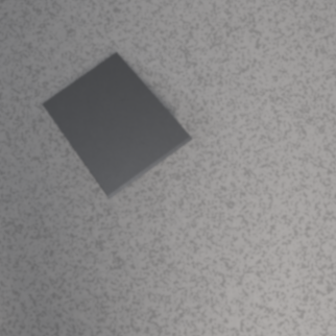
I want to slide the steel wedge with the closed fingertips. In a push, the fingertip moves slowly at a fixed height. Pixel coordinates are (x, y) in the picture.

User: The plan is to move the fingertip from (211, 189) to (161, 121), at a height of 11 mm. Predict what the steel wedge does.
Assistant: It slides, and turns counterclockwise by about 35° (seen from above).
